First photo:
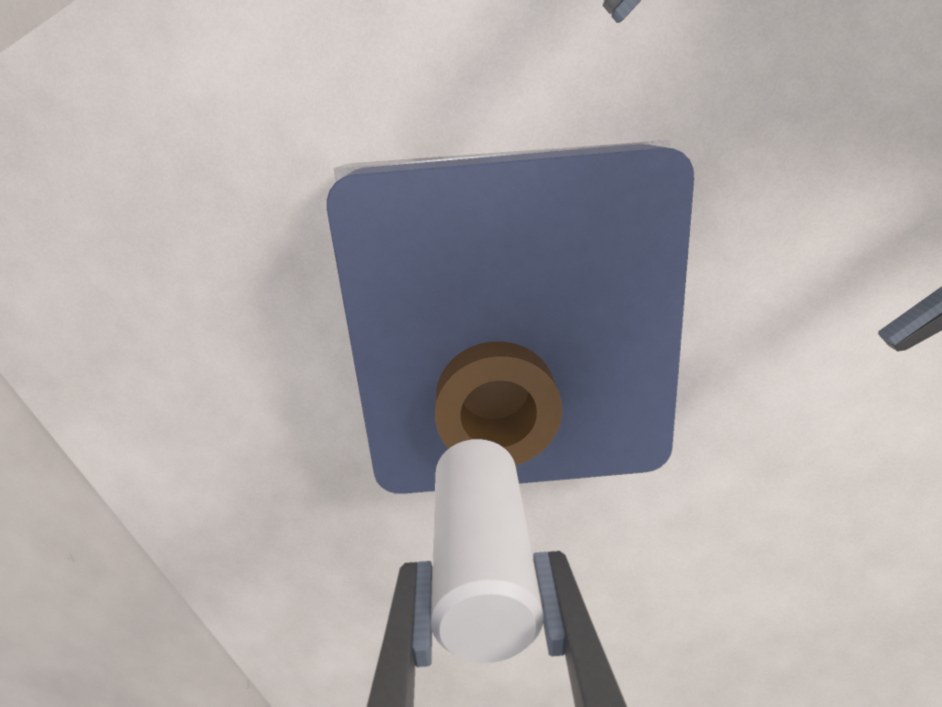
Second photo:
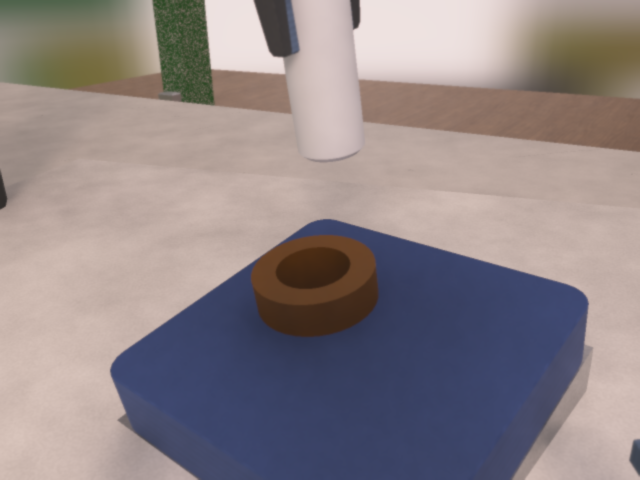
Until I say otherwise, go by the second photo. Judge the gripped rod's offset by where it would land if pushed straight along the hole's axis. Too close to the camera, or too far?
Too far.
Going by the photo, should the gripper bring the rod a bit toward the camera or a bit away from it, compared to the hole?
A bit toward the camera, 1.2 mm.
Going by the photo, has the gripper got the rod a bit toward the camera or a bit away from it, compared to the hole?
A bit away from the camera, 1.2 mm.
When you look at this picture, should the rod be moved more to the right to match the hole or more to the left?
left
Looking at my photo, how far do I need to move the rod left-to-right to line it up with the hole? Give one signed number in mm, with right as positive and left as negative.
-9.5 mm
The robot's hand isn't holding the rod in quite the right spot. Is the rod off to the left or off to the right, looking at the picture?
It's off to the right.
